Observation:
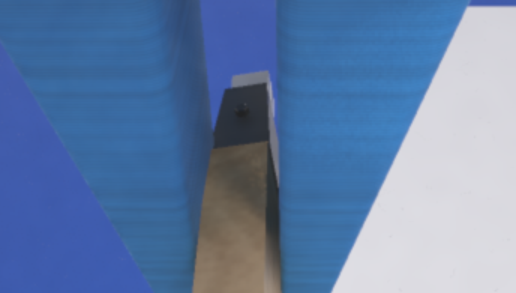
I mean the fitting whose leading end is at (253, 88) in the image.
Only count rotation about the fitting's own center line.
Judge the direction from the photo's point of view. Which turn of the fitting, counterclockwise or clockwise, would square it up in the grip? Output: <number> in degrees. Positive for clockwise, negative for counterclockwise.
8
